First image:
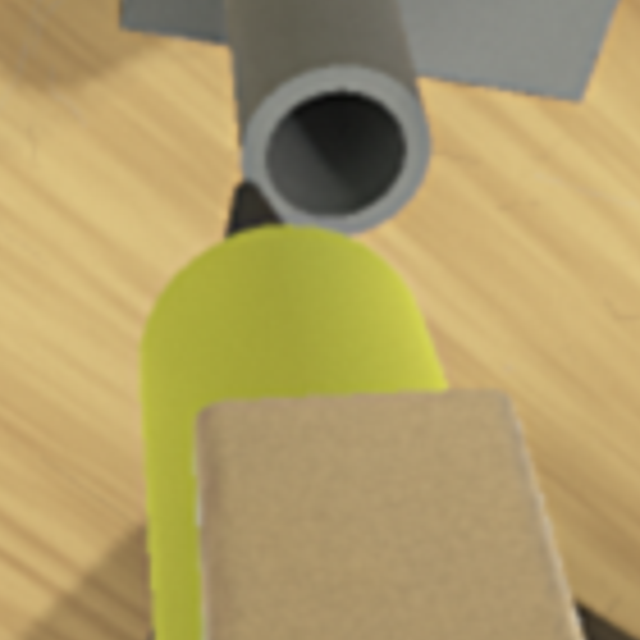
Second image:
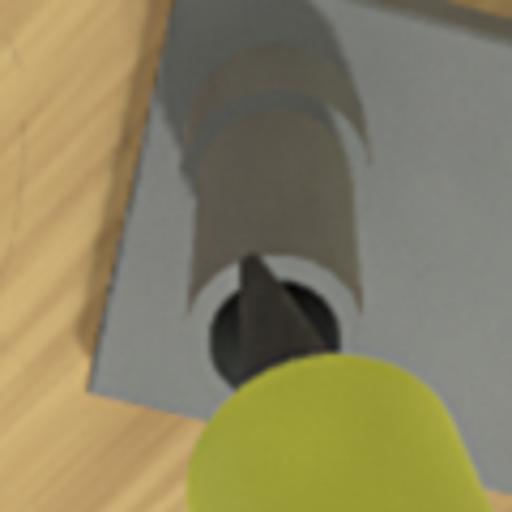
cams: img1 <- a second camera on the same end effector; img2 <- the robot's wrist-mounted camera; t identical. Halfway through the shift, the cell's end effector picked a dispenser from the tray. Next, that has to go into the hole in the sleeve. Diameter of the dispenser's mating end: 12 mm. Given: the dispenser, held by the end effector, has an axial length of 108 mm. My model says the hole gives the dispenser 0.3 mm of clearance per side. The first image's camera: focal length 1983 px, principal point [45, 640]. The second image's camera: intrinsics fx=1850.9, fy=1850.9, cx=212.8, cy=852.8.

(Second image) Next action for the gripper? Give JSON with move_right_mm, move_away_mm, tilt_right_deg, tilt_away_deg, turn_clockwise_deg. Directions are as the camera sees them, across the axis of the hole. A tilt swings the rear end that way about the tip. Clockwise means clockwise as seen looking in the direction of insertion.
{"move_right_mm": 2.2, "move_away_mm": 8.1, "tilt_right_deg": -9, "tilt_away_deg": -2, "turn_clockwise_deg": 0}
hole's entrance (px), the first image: [335, 155]
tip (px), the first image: [246, 192]
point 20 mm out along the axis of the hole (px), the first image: [356, 273]
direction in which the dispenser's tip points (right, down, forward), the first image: [0.01, -0.54, 0.84]
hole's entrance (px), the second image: [274, 342]
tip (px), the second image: [252, 266]
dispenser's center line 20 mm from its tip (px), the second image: [288, 375]
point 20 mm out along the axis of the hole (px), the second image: [274, 449]
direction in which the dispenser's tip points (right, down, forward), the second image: [-0.13, -0.68, 0.72]
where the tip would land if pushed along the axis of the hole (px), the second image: [252, 259]
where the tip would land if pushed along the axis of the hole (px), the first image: [245, 183]
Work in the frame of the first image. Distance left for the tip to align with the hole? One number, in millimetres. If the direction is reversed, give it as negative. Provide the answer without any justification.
-8.2
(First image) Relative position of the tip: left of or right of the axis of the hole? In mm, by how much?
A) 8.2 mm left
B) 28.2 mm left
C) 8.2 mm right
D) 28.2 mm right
A
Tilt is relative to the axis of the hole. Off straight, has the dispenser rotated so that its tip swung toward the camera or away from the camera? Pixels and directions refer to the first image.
Away from the camera
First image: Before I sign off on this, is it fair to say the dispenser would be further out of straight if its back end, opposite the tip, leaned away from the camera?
No
